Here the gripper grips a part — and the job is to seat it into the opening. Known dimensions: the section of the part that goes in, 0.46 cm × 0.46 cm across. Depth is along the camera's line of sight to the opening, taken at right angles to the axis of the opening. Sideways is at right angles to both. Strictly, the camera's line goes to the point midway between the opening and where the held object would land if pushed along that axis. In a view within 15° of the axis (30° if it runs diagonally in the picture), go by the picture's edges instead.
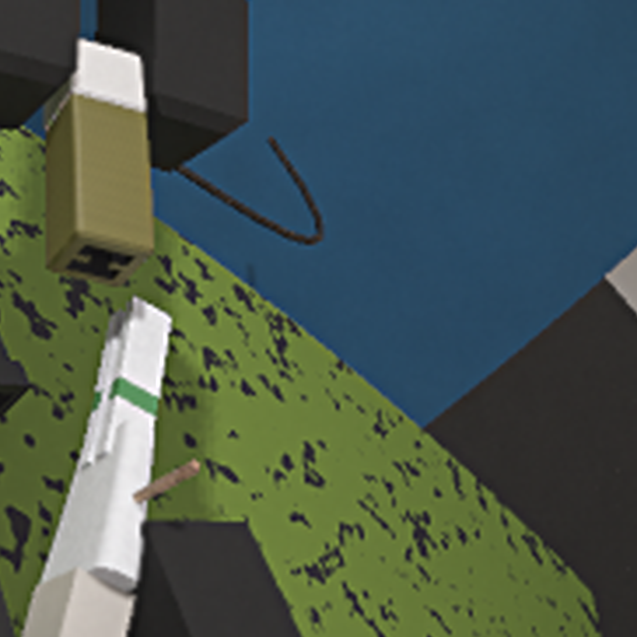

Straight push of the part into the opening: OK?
No. Swing the part's tail end 9° right and 11° away from the camera, pivoting on its leading end. Twist it 7° counterclockwise, as seen from its tail end. Move the part 0.004 m left and 0.009 m toward the camera. Then slide it straight in.
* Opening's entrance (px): (99, 262)
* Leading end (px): (140, 315)
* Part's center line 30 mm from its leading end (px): (86, 583)
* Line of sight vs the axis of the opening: 61°
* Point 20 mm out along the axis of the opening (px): (97, 462)
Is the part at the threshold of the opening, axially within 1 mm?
Yes
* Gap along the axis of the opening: 0.001 m
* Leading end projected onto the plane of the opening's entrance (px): (140, 308)
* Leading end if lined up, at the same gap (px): (99, 270)
